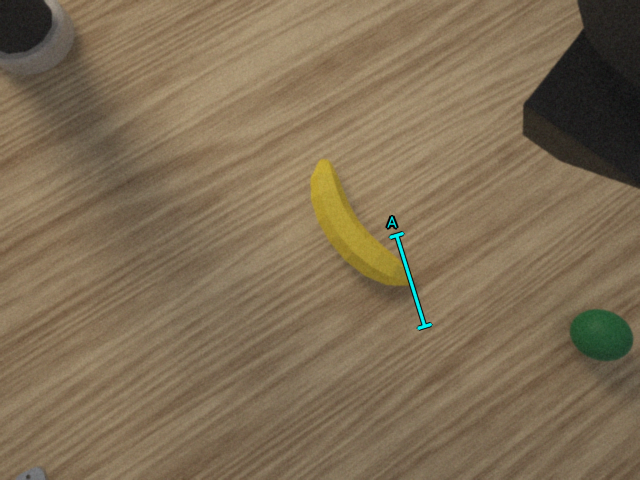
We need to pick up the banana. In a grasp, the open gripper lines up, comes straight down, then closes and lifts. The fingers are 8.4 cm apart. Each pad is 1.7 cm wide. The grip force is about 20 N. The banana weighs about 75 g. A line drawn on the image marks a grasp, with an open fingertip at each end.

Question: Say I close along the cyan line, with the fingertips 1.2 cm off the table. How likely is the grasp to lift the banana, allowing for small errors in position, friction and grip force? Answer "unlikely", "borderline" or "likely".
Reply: unlikely
